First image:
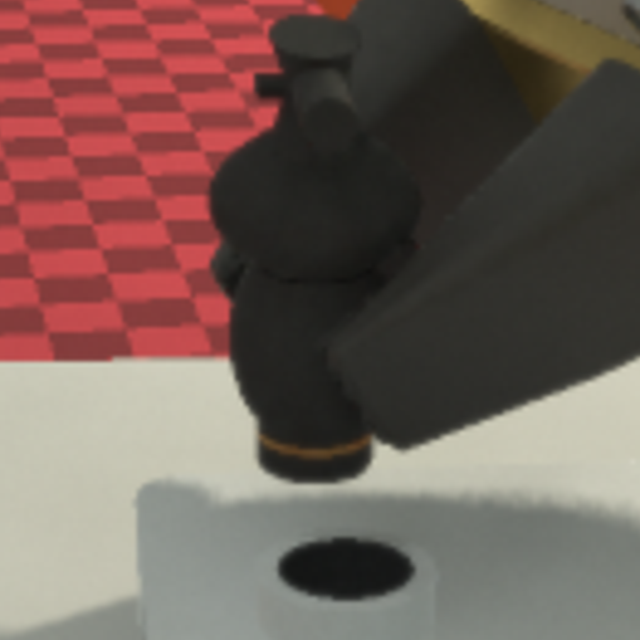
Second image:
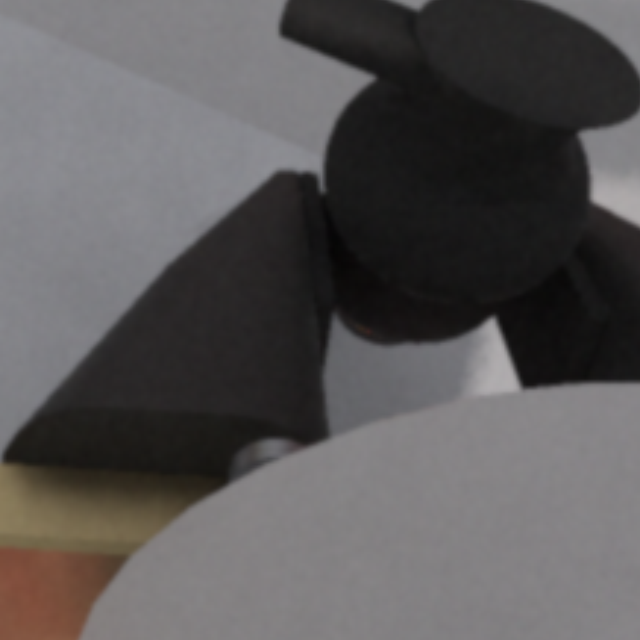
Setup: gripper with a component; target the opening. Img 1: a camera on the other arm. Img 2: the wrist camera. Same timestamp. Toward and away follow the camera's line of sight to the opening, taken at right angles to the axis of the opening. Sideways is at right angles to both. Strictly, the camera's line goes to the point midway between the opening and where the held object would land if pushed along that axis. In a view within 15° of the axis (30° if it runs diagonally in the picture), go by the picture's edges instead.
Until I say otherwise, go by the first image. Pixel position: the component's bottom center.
(314, 461)
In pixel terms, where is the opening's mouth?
(345, 568)
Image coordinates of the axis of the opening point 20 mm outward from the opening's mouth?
(347, 401)
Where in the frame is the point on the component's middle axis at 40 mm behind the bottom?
(314, 118)
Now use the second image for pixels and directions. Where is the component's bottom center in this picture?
(382, 294)
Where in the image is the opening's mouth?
(255, 270)
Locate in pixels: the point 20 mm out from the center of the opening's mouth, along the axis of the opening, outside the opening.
(268, 203)
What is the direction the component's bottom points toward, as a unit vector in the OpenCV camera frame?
[-0.01, 0.40, 0.92]
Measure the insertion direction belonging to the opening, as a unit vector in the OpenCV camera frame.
[-0.01, 0.40, 0.92]
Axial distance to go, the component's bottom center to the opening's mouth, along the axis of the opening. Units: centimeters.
0.6 cm
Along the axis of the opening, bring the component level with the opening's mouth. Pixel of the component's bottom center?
(373, 309)
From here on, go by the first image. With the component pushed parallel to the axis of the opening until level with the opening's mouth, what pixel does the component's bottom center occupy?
(314, 507)
